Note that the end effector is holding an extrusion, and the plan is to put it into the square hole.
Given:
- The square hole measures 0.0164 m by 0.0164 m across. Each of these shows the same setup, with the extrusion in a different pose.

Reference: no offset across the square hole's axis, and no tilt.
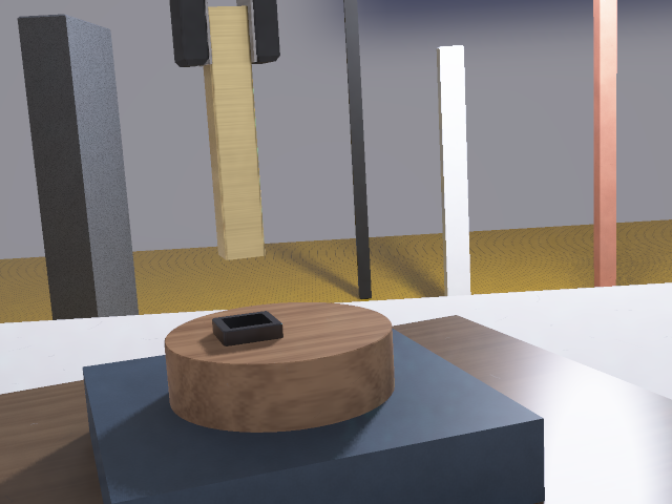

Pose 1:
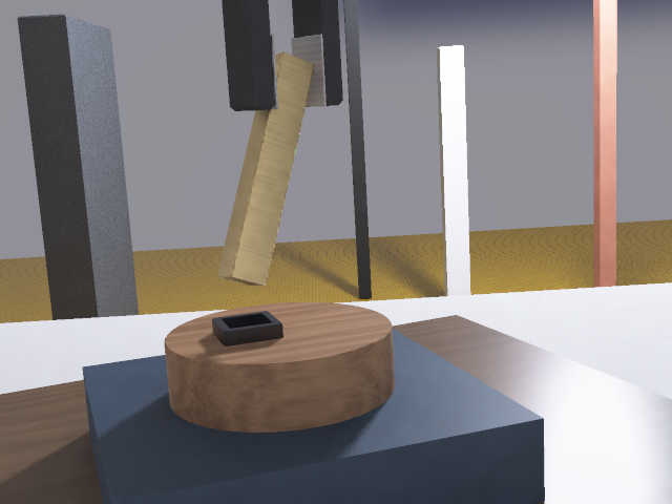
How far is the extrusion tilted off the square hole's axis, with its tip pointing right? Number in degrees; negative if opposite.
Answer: -17

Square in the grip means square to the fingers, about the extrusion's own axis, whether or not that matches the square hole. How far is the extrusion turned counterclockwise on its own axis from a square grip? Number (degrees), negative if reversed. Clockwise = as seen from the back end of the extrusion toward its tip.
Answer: -6

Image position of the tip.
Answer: x=241, y=281

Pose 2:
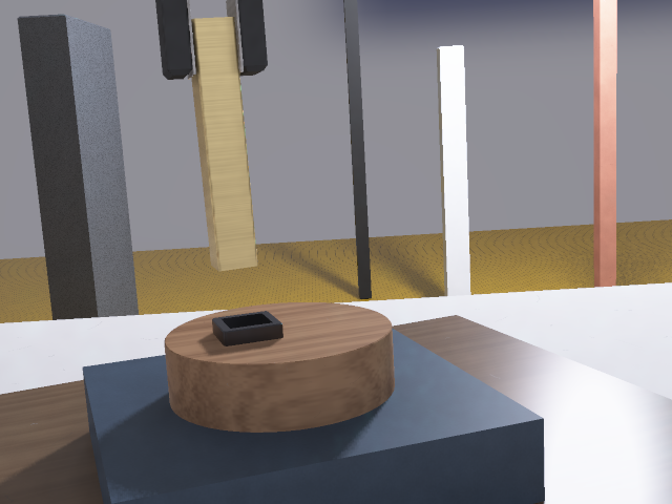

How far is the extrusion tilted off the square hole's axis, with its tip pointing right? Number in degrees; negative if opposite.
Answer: 1

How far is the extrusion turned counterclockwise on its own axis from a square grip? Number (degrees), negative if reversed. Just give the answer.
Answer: 4

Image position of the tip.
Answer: x=234, y=265

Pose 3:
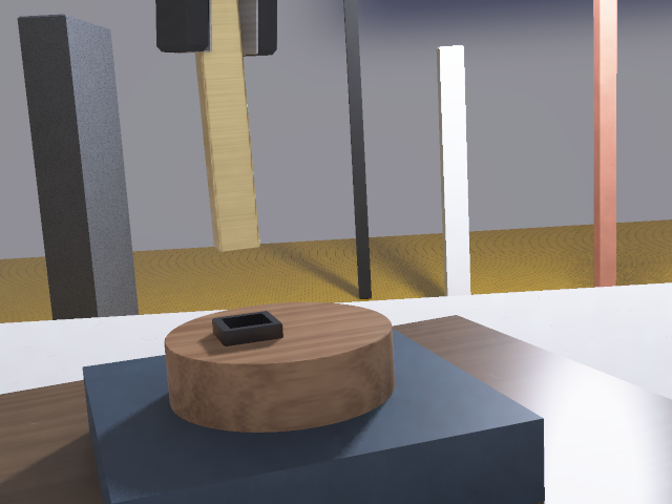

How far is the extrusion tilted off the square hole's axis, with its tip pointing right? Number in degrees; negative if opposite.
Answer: 1

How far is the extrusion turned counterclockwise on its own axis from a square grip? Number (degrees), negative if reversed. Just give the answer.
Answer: -24

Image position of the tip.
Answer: x=236, y=246

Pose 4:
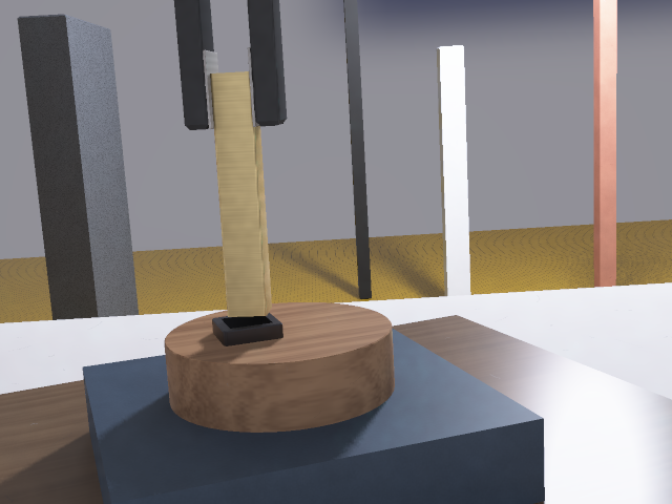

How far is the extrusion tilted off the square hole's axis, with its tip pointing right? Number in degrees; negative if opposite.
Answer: 0

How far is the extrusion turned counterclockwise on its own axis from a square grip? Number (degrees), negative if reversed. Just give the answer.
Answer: 0

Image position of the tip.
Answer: x=250, y=311

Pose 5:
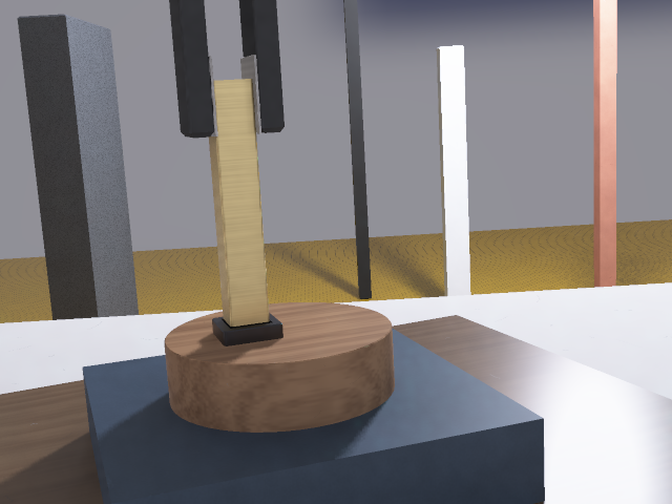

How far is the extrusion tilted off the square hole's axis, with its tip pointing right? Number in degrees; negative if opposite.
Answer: 0

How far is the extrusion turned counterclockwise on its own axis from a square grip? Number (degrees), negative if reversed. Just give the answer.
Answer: 0

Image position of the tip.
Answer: x=246, y=319

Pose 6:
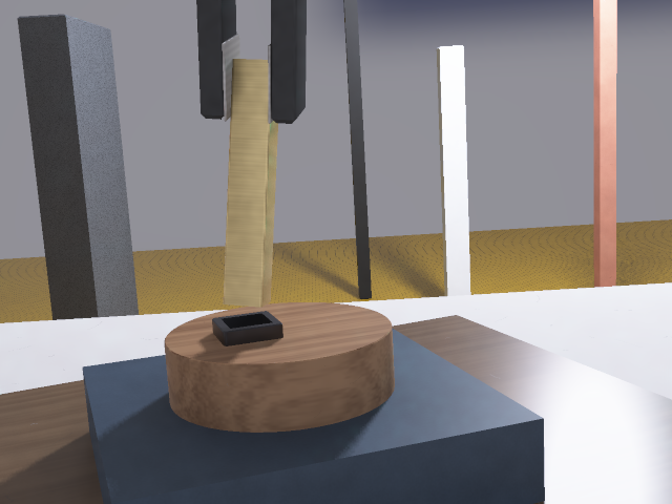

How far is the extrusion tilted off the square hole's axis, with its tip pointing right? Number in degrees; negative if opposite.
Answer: -7

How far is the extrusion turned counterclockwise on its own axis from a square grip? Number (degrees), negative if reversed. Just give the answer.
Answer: -1

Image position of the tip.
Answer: x=247, y=302

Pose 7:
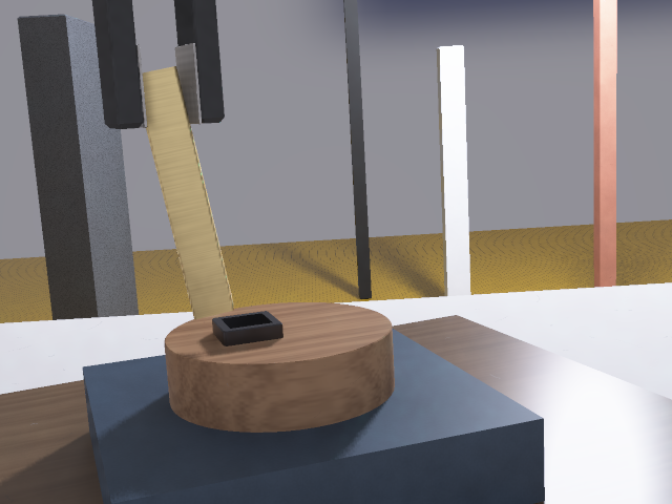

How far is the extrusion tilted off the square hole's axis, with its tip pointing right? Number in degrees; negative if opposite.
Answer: 9

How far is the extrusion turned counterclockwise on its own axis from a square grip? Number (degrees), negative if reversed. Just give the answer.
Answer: -19

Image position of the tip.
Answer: x=214, y=309
